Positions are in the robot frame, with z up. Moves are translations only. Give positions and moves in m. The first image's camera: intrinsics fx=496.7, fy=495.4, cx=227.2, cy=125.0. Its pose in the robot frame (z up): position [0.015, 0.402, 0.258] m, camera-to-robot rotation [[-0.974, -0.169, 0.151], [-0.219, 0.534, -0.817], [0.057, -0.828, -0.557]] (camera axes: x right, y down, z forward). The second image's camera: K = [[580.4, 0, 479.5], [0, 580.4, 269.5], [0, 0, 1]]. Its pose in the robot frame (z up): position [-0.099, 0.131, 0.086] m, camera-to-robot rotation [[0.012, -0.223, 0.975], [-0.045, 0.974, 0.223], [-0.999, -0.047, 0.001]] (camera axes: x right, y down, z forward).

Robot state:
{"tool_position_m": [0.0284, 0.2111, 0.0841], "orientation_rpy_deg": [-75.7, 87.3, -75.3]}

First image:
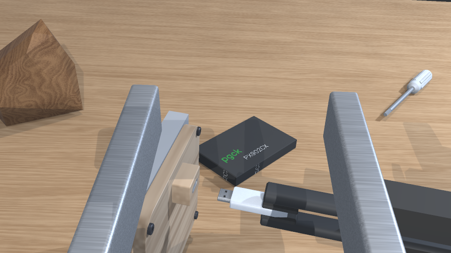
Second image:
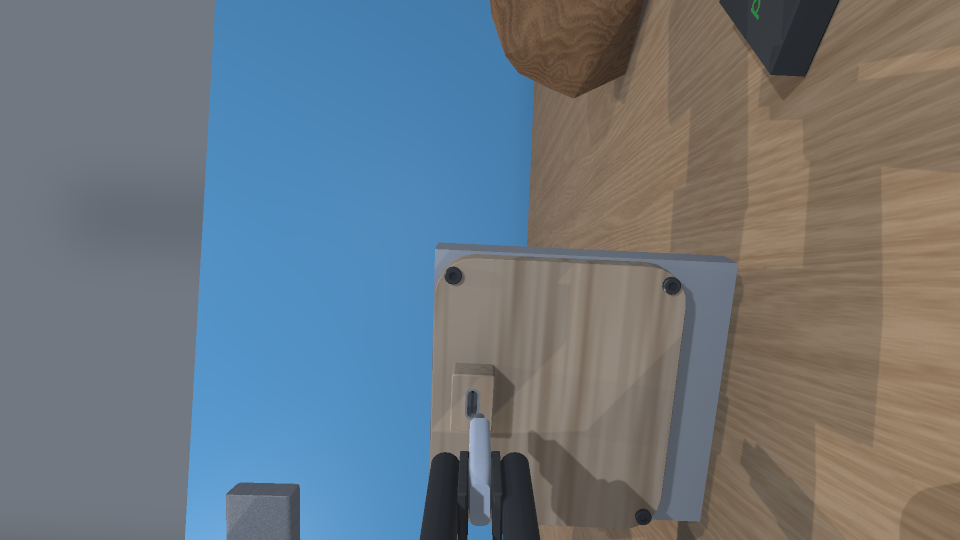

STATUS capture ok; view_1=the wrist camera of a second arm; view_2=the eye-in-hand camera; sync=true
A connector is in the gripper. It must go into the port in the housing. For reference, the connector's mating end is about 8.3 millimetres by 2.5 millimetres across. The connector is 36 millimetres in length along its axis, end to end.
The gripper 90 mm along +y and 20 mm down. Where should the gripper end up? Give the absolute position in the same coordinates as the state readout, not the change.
[0.0284, 0.3011, 0.0641]

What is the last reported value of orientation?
[-75.7, 87.3, -75.3]
